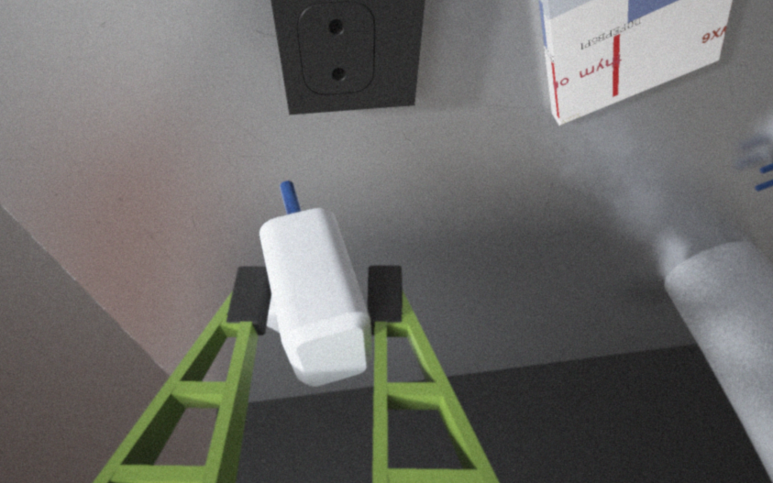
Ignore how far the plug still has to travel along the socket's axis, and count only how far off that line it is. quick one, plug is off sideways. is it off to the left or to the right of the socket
to the left
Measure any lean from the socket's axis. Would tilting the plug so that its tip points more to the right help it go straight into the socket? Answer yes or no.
yes
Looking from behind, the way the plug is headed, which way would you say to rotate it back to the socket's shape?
Clockwise.
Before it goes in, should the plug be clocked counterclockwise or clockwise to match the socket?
clockwise
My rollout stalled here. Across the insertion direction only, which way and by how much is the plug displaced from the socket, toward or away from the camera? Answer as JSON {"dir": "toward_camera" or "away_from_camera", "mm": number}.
{"dir": "away_from_camera", "mm": 12.3}
